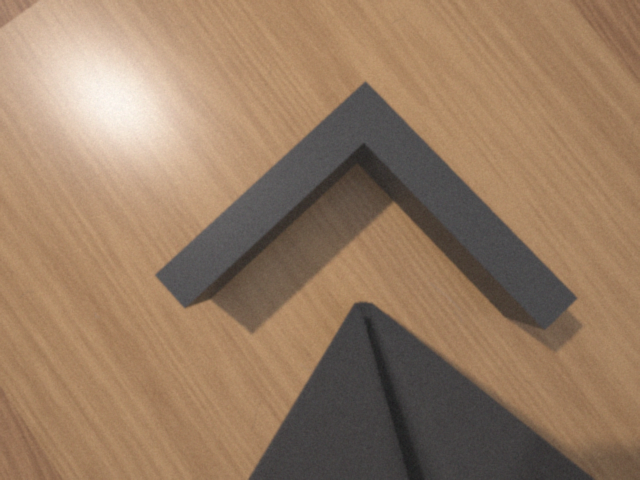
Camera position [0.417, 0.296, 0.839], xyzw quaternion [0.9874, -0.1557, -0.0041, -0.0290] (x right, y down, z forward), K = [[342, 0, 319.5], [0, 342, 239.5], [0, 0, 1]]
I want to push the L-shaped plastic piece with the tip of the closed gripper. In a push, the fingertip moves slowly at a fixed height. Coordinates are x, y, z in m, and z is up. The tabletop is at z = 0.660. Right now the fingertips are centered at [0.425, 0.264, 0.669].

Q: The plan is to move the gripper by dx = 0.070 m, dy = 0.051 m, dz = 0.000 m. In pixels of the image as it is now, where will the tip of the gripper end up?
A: [464, 174]

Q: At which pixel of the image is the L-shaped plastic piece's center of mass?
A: [362, 210]

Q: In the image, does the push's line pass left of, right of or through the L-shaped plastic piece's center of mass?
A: Right of it

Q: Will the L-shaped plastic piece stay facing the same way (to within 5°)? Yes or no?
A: No

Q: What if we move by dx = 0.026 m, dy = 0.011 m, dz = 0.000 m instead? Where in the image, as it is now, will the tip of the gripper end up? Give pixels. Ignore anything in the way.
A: [406, 280]

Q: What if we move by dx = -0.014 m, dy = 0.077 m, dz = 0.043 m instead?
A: [276, 151]
